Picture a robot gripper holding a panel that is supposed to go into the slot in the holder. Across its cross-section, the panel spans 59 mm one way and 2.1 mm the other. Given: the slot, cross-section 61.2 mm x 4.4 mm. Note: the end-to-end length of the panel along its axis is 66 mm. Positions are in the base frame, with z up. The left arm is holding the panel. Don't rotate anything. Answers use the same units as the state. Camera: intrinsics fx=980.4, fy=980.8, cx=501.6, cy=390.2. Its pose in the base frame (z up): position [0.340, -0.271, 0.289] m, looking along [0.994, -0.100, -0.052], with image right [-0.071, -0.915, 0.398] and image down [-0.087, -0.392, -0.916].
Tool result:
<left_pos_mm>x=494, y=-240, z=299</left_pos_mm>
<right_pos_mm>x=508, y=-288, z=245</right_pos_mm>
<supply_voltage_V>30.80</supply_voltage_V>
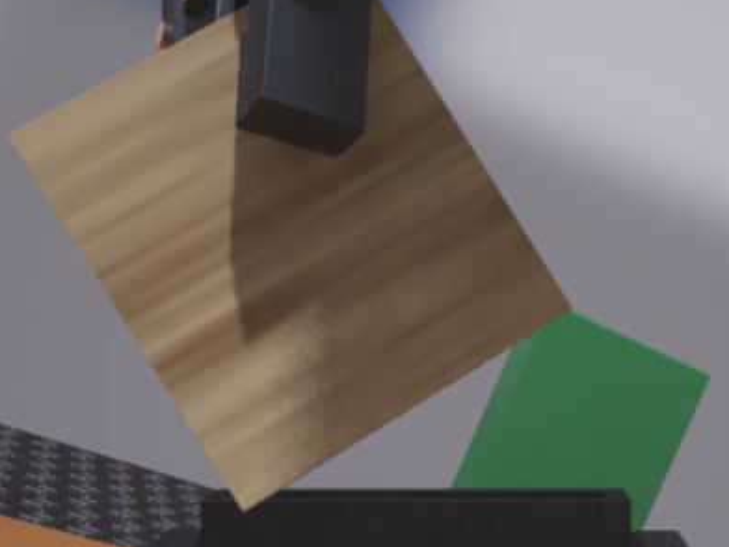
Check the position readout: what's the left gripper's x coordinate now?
494
